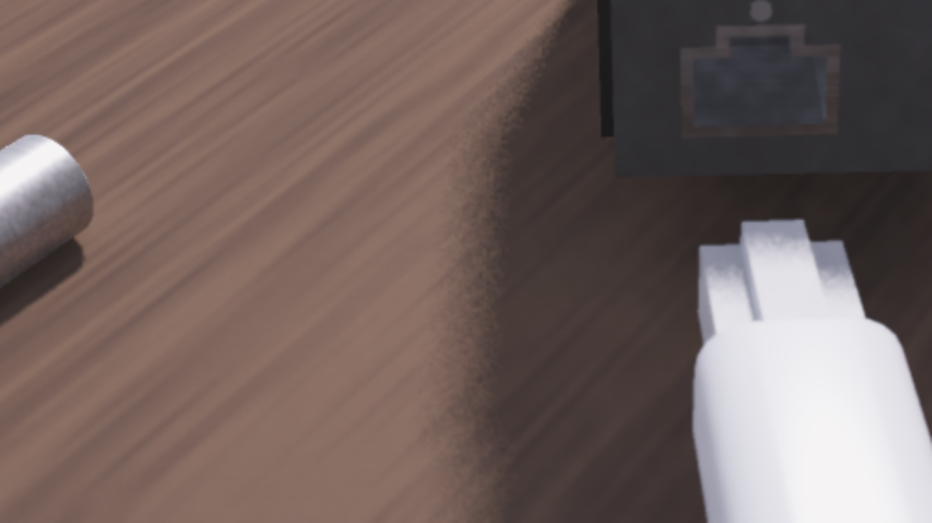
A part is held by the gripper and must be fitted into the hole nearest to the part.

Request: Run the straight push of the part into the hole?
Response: Not yet. Tilt the part's tail end 4° left, pivoting on its tip. Move the part 0.13 cm right and 0.14 cm to the near side. Then push it straight in.
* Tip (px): [769, 275]
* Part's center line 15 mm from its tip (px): [796, 390]
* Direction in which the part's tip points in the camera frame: [-0.06, -0.47, 0.88]
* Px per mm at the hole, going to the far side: 9.2
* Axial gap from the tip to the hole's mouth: 2.70 cm
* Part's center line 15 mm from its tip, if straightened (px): [783, 390]
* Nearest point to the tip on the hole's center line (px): [783, 259]
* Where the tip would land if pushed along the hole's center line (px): [747, 105]
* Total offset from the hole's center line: 0.19 cm
